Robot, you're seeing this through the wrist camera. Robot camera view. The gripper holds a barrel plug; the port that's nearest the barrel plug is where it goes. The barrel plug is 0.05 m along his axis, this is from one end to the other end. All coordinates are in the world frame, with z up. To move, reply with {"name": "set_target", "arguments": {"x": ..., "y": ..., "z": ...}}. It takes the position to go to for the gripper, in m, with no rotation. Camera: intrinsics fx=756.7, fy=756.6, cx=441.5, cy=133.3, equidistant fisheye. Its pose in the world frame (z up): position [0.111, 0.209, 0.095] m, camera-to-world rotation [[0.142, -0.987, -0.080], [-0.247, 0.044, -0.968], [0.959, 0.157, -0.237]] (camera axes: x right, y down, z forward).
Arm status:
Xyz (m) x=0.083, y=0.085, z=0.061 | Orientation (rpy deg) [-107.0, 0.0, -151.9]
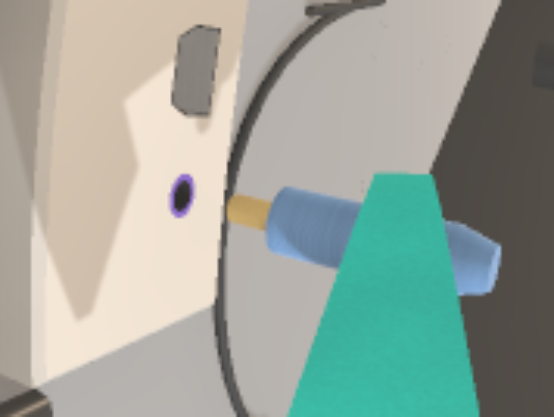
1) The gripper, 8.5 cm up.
{"name": "set_target", "arguments": {"x": 0.083, "y": 0.085, "z": 0.146}}
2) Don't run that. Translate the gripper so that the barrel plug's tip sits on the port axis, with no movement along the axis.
{"name": "set_target", "arguments": {"x": 0.083, "y": 0.086, "z": 0.061}}
